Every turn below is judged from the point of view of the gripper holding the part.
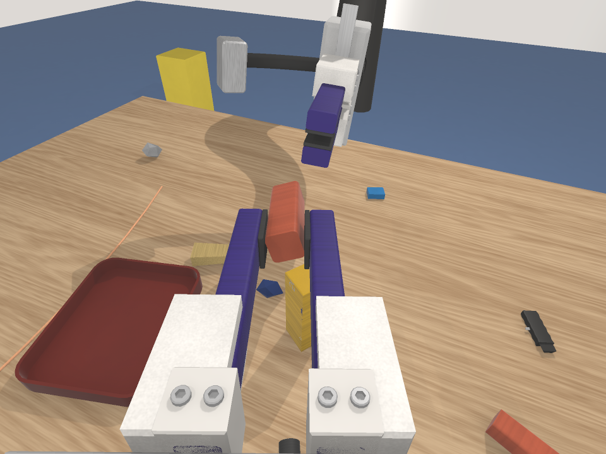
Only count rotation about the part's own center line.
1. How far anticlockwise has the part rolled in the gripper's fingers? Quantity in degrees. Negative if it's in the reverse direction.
16.5
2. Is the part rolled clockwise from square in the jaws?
no
